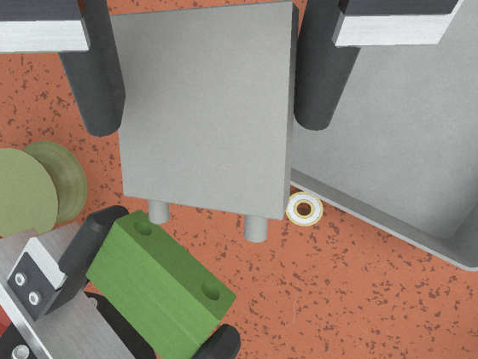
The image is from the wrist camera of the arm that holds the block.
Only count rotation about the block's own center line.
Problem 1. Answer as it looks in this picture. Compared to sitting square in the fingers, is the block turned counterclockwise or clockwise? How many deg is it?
clockwise, 24°

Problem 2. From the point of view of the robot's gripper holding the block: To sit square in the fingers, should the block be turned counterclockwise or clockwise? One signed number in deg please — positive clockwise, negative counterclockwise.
-24

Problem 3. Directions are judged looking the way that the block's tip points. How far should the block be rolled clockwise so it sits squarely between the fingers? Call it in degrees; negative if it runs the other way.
-24
